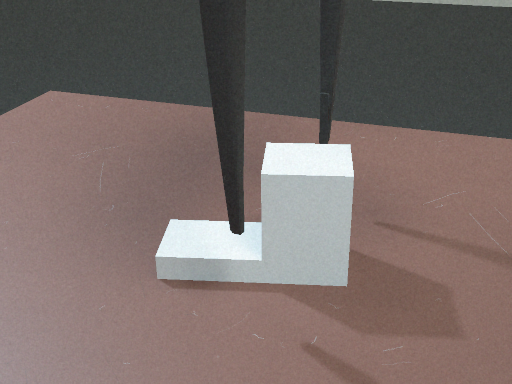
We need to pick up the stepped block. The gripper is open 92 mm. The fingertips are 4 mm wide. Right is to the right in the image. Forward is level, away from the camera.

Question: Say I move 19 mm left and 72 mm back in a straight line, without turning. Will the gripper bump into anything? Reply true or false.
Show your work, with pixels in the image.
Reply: Path of the gripper's tip: (286, 181) to (237, 276)
Height above the table: 34 mm to 34 mm
After 40 mm, a finger hits the stepped block at (312, 144).
Answer: true
